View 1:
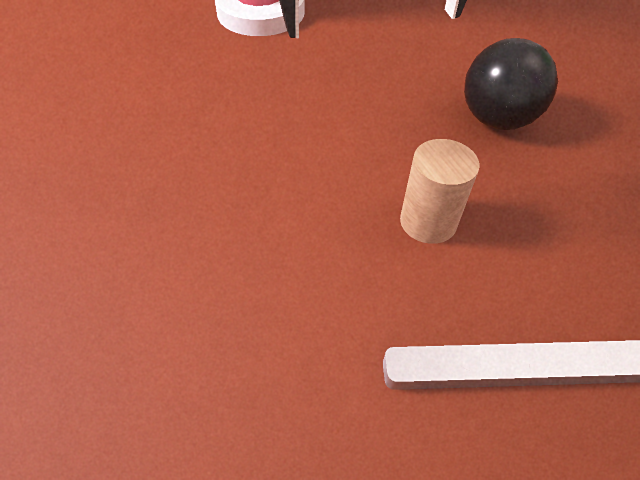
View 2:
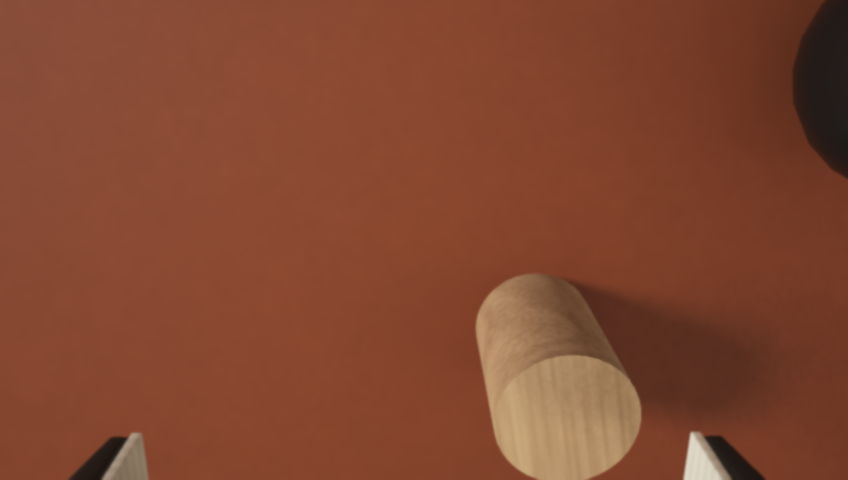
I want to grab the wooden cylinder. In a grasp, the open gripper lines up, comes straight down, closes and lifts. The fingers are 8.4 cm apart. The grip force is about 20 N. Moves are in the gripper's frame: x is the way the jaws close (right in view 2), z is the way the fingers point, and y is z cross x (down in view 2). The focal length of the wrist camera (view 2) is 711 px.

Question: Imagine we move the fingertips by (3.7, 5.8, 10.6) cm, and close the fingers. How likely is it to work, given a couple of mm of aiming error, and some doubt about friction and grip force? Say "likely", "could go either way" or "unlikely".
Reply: could go either way

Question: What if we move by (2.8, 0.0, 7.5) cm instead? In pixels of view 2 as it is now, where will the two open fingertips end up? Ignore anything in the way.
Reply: (360, 279) and (687, 279)
